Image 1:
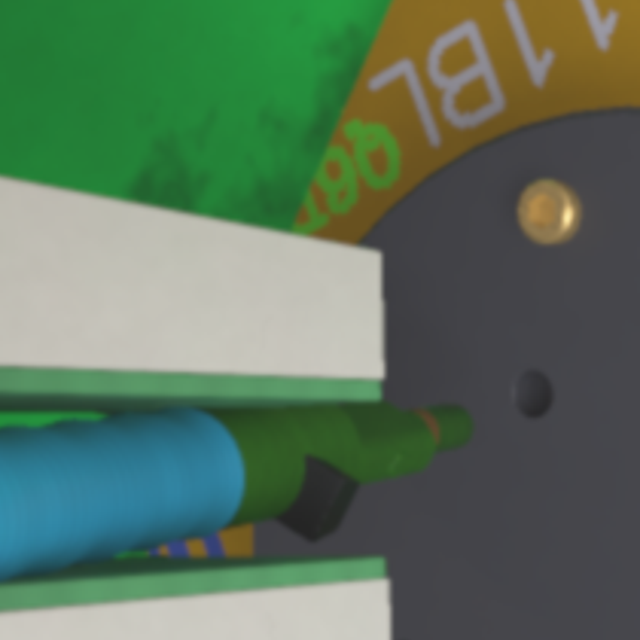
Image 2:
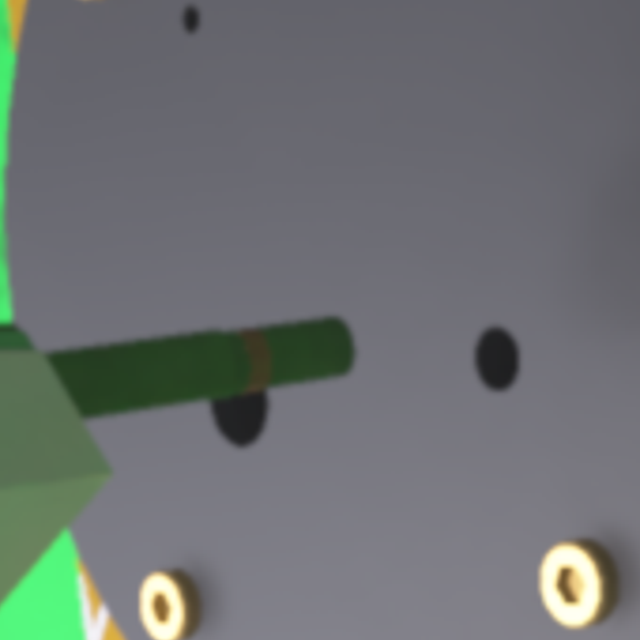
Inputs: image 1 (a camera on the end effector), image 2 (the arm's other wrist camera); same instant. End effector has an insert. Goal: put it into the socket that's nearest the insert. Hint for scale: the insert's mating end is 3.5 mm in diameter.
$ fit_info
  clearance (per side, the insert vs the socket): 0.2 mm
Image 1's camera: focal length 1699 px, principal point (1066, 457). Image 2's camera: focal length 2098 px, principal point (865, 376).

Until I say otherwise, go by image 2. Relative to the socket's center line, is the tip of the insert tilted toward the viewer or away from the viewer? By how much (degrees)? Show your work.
If it were straight, the insert would be seen about 52° from end-on
It's seen about 62° from end-on
Its back end leans 62 - 52 = 10° away from the viewer, so its tip points toward the viewer
Answer: 10° toward

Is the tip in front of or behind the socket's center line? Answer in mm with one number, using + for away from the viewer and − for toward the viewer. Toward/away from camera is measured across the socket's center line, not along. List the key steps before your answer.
Image 2: tip at (340, 346), socket at (496, 358)
Image 1: tip at (453, 425), socket at (532, 394)
Let g be the gap along the axis, d the offset away from image 2's camera, and s the offset downward in image 2
s ≈ -1.5 mm
In image 2 it looks 8.7 mm out along the axis: 0.74 g + 0.67 d + 0.01 s = 8.7
In image 1 it looks 5.8 mm out along the axis: 0.6 g - 0.64 d - 0.47 s = 5.8
Solving: g = 10.3 mm, d = 1.7 mm
Answer: +1.7

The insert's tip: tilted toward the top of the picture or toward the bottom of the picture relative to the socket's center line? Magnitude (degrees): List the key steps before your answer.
Tip at (340, 346)
10 mm back along its center line: (173, 370)
If it were straight, that would be at (189, 357)
The difference has a component of 11.5 px toward the bottom of the picture
At about 18.65 px/mm, that's 11.5 / 18.65 = 0.6 mm
Its back end leans asin(0.6 / 10) = 3° that way, so its tip points toward the top of the picture
Answer: 3° up
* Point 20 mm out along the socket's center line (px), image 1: (353, 400)
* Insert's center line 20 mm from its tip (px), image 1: (293, 453)
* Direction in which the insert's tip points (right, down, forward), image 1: [0.16, -0.11, 0.98]
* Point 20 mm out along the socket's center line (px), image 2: (214, 384)
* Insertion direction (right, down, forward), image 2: [0.61, -0.07, 0.79]
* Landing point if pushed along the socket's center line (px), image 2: (476, 335)
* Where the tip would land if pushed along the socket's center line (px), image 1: (538, 420)

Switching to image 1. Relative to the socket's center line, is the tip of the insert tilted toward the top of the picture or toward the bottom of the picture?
Up

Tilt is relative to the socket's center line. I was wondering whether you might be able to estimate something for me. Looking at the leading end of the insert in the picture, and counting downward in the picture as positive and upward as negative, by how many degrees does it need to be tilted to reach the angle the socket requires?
+3°

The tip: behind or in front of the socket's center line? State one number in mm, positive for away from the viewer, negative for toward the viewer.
-0.4

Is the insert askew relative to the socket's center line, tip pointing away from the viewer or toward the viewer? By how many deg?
10° away

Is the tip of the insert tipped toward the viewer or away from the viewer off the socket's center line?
Away
